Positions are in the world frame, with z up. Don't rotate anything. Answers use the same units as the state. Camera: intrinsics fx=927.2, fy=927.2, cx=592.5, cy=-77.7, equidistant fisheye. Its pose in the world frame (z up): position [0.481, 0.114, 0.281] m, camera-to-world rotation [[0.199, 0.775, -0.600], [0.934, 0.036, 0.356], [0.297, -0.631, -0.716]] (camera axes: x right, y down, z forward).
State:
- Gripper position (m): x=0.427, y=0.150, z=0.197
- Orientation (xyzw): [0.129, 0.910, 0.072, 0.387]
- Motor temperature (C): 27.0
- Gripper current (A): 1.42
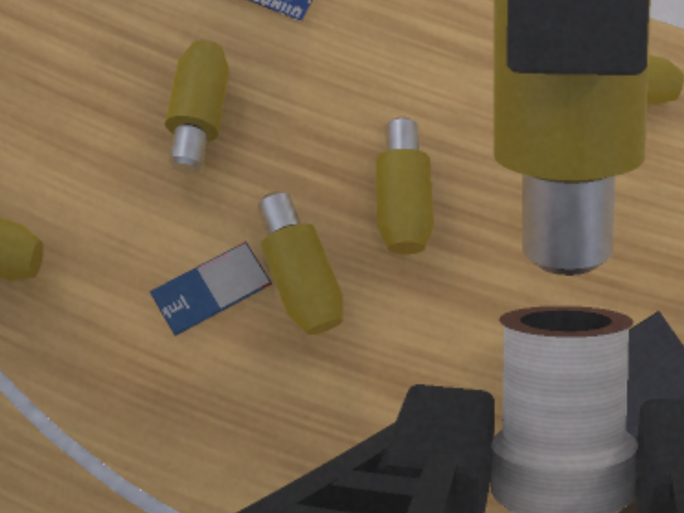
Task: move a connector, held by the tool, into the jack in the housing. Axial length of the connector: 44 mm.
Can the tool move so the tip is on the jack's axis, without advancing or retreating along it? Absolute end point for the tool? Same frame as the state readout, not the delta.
x=0.427, y=0.150, z=0.197
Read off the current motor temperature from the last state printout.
27.0 C
